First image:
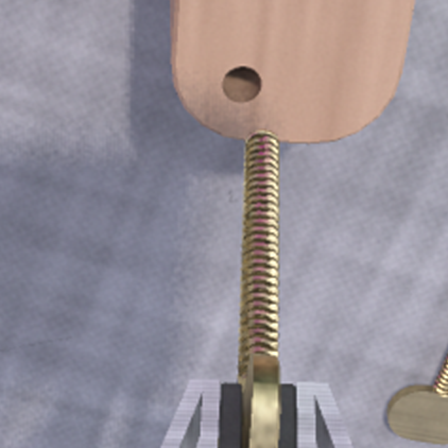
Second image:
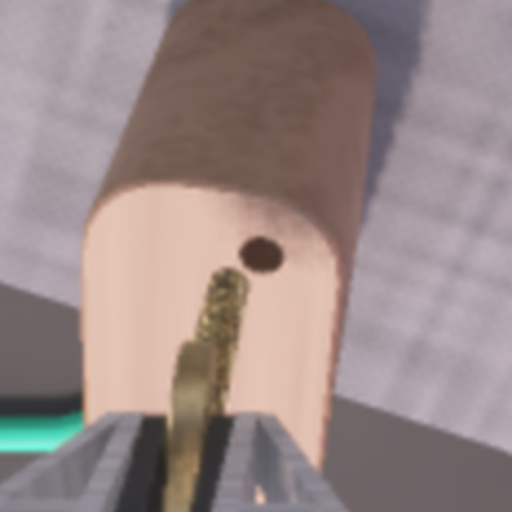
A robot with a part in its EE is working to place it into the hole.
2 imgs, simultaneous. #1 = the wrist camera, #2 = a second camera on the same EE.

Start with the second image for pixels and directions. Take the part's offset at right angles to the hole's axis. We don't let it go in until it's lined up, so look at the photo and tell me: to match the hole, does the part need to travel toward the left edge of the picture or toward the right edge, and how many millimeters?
Toward the right edge, 2.3 mm
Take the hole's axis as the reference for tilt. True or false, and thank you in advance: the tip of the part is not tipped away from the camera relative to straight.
False
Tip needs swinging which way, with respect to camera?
Toward the camera.
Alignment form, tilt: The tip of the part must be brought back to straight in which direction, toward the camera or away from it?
The tip must be brought back 17° toward the camera.
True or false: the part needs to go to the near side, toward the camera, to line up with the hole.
False
